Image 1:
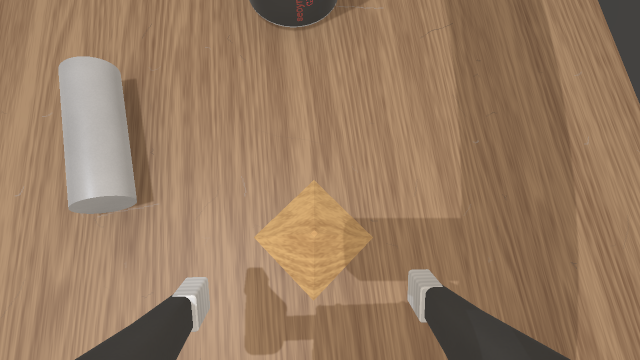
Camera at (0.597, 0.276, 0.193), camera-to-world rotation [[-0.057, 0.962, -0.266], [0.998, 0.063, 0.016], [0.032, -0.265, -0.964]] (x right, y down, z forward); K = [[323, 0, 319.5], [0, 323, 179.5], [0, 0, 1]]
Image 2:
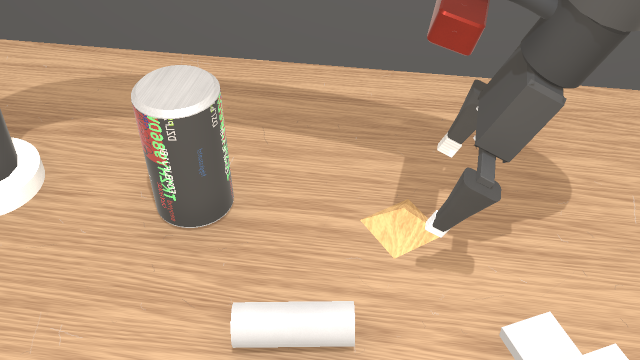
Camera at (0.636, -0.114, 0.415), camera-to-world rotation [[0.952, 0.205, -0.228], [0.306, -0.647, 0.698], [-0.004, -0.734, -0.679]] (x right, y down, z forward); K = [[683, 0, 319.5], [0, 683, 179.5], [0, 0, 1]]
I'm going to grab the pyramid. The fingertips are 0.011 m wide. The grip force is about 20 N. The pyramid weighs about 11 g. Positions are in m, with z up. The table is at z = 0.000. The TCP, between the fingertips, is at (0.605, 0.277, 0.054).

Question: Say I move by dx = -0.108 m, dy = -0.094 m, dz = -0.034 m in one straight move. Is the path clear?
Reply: No.
